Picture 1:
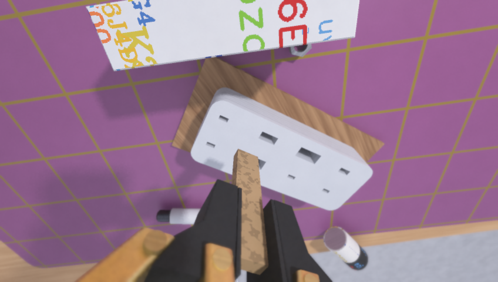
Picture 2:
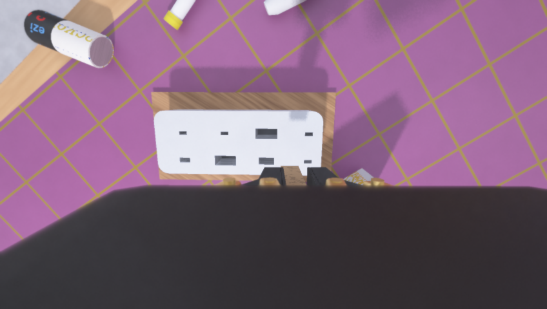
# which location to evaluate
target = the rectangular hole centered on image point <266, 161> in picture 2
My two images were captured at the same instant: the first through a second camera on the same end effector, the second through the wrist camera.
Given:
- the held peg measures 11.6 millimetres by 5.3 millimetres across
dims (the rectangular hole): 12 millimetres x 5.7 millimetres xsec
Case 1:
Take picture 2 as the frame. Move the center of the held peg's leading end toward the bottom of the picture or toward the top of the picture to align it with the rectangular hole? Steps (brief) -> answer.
Tip at [289, 169], rectangular hole at [266, 161]
Gap along the axis ≈ 28.1 mm
Pushed straight in, it lands at [287, 159]
Its miss has a component of 2.3 px toward the top of the picture
Scale that way ≈ 1.25 px/mm
Offset = 2.3 / 1.25 = 1.8 mm
Final answer: Down
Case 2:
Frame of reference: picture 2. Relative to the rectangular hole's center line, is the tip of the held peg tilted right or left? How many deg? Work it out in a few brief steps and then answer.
Tip at [289, 169]
20 mm back along its center line: [292, 180]
If it were straight, that would be at [291, 180]
The difference has a component of 0.9 px right
At about 1.78 px/mm, that's 0.9 / 1.78 = 0.5 mm
Its rear end leans asin(0.5 / 20) = 1° that way, so its tip points left
Final answer: Left, 1 deg
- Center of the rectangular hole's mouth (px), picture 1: [268, 138]
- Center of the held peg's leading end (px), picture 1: [245, 156]
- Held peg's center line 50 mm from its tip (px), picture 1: [246, 248]
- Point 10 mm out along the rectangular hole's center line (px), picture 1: [270, 146]
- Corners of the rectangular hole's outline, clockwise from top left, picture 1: [262, 131], [278, 138], [273, 145], [258, 138]
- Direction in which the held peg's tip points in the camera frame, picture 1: [0.00, -0.49, 0.87]
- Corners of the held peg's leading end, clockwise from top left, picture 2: [280, 165], [298, 165], [298, 173], [280, 173]
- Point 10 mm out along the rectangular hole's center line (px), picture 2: [265, 164]
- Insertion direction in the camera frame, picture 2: [0.04, -0.20, 0.98]
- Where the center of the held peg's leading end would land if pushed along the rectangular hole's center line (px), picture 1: [244, 130]
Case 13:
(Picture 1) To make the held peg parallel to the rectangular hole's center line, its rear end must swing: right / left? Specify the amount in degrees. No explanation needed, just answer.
Right, 1 deg
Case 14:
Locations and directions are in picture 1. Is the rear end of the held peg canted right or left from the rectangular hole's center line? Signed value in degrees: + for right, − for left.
-1
